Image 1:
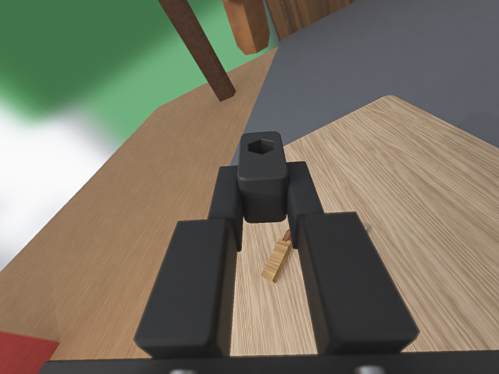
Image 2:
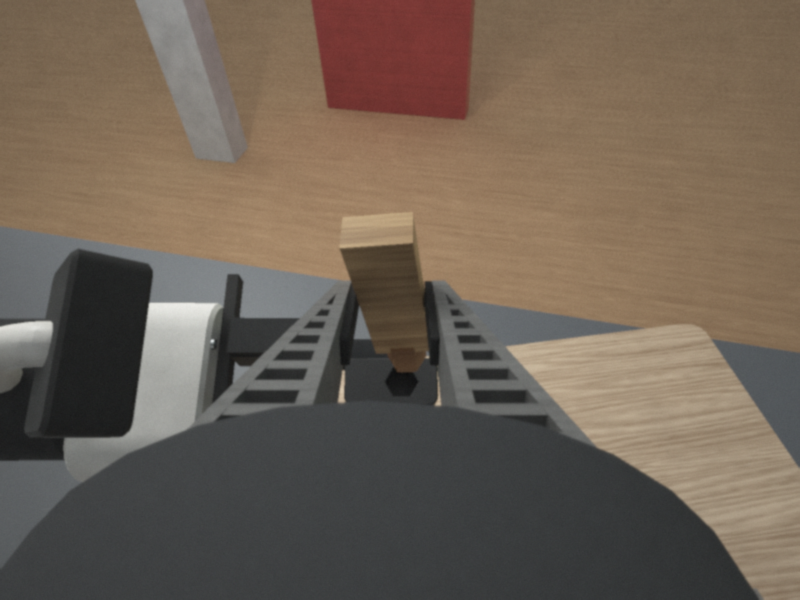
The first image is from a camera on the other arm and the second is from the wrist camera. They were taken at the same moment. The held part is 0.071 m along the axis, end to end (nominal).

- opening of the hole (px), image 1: [261, 146]
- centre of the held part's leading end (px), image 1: [256, 48]
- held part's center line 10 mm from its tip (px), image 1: [247, 15]
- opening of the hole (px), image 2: [401, 381]
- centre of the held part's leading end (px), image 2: [408, 361]
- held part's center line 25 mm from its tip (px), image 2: [400, 325]
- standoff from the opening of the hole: 39.1 mm
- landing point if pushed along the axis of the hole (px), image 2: [406, 382]
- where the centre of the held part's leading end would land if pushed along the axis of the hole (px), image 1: [261, 143]
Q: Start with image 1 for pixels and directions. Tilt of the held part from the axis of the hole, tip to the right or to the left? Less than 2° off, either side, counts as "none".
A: right
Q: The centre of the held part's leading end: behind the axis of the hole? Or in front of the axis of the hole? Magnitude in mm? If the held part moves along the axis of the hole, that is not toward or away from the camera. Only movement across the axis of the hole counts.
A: behind, 2.0 mm
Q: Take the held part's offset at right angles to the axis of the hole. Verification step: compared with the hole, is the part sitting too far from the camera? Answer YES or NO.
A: YES
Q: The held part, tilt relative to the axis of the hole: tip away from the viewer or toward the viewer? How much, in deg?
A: away, 8°
